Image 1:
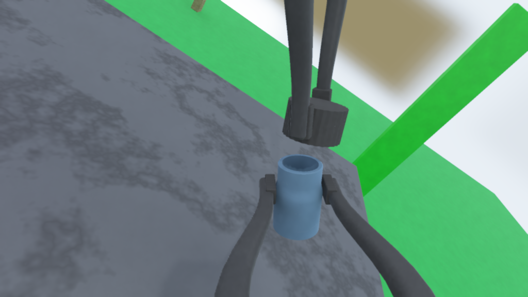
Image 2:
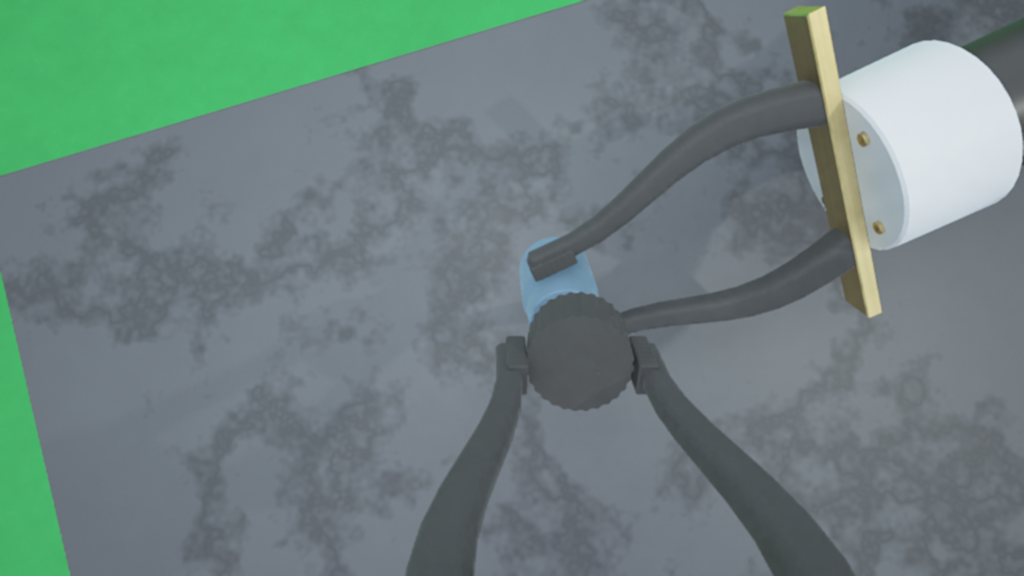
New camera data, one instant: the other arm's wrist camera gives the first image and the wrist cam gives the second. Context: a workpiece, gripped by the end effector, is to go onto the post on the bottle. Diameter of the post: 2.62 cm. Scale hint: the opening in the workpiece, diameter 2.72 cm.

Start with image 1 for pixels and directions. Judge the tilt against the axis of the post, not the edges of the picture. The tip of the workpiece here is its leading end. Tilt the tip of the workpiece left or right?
Right
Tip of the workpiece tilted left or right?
Left
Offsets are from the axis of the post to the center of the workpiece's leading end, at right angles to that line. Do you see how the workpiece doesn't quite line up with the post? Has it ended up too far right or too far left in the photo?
It's ended up too far right.
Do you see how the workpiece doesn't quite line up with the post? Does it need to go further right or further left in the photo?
It needs to go further left.
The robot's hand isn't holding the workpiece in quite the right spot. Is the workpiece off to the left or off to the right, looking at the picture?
It's off to the right.
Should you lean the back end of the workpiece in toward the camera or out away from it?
toward
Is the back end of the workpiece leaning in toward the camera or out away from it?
away
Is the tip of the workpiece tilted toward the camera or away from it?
toward
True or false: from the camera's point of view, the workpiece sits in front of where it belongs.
True
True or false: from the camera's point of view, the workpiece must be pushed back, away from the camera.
True
